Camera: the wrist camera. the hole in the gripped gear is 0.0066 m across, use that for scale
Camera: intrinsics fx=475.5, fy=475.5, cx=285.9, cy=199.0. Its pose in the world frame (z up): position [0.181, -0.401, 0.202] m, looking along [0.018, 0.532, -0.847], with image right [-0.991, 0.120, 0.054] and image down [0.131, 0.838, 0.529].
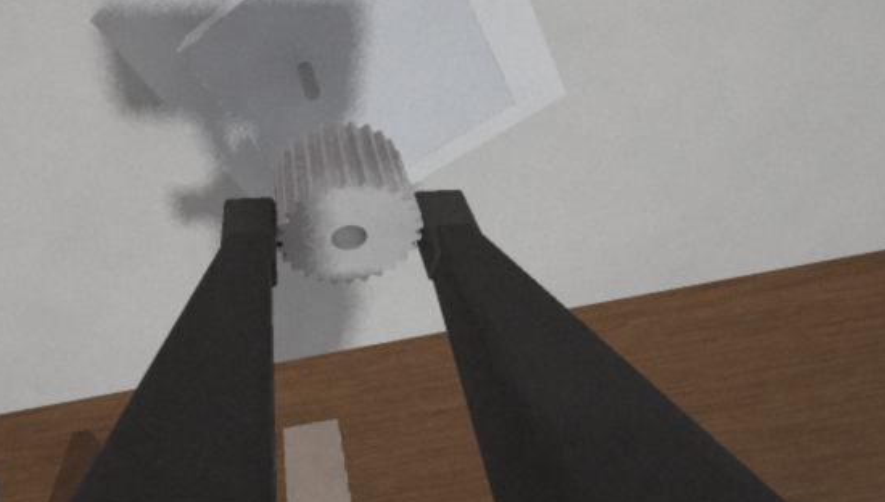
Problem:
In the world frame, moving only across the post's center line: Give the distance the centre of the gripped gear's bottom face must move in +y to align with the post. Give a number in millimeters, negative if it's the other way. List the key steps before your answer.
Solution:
Move right ≈ -0.2 mm, along [-0.98, -0.18, 0.00]
Move away from the camera ≈ -2.0 mm, along [-0.18, 0.98, 0.00]
y: -0.2 × -0.18 + -2.0 × 0.98 = -1.9 mm
So: -1.9
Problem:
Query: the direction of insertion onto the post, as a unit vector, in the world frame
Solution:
[0.00, 0.00, -1.00]
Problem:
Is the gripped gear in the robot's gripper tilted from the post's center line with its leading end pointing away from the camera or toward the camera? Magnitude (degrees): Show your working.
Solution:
Leading end at (337,174)
10 mm back along its center line: (343,206)
If it were straight, that would be at (345,199)
The difference has a component of 6.7 px away from the camera
At about 4.27 px/mm, that's 6.7 / 4.27 = 1.6 mm
Its tail end leans asin(1.6 / 10) = 9° that way, so its leading end points toward the camera
So: Toward, 9°
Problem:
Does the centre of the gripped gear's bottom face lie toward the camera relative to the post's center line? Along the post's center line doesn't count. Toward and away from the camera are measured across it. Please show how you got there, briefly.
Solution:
Leading end at (337,174), post at (312,92)
Gap along the axis ≈ 46.2 mm
Pushed straight on, it lands at (314,98)
Its miss has a component of 6.4 px away from the camera
Scale that way ≈ 3.26 px/mm
Offset = 6.4 / 3.26 = 2.0 mm
So: No
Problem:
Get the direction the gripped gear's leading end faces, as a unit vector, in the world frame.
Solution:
[-0.04, -0.17, -0.99]
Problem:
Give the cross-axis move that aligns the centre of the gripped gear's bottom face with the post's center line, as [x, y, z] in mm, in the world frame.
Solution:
[0.6, -1.9, 0.0]
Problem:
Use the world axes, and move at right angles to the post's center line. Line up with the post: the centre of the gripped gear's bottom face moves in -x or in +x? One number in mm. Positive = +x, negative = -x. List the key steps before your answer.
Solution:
Move right ≈ -0.2 mm, along [-0.98, -0.18, 0.00]
Move away from the camera ≈ -2.0 mm, along [-0.18, 0.98, 0.00]
x: -0.2 × -0.98 + -2.0 × -0.18 = 0.6 mm
So: +0.6
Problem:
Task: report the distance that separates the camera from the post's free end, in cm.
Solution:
14.2 cm
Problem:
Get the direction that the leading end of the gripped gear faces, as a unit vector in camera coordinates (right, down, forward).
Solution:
[-0.04, -0.67, 0.74]
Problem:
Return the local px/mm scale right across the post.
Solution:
3.5
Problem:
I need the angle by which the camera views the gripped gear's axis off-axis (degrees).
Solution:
40°
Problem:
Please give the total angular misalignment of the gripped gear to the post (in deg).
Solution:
10°
